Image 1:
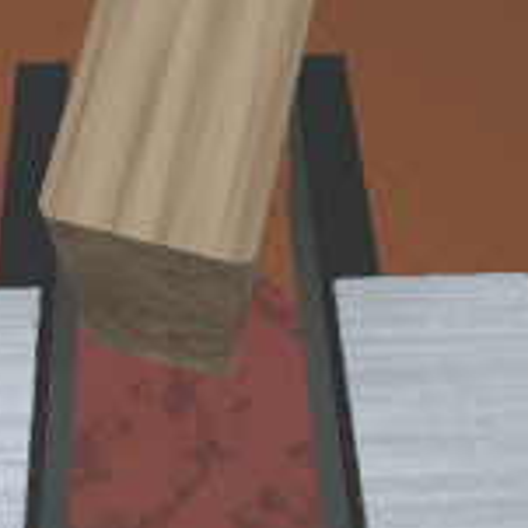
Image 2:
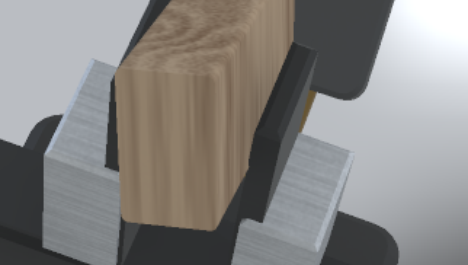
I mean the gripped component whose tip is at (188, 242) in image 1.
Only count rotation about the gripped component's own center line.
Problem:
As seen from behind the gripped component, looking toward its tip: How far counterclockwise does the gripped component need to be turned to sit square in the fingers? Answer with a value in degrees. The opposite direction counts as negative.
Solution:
15
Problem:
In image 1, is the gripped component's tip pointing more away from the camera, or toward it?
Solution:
away
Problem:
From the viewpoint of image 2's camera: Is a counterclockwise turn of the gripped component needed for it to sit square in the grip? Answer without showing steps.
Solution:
no
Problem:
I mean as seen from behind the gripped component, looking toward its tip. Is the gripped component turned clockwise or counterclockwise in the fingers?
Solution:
clockwise
